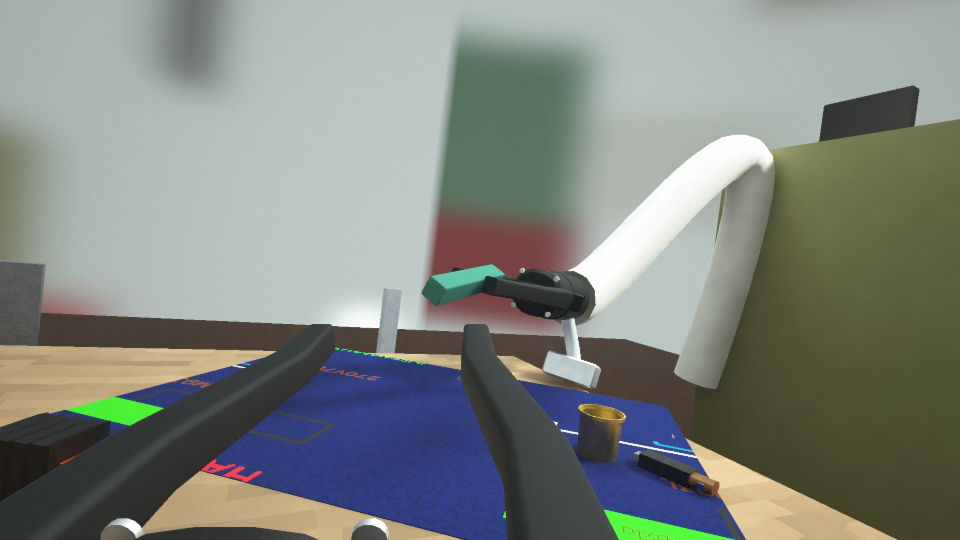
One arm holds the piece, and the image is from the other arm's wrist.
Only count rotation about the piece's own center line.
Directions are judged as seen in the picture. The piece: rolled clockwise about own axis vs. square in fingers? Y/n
yes

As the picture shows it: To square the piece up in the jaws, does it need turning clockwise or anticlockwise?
anticlockwise
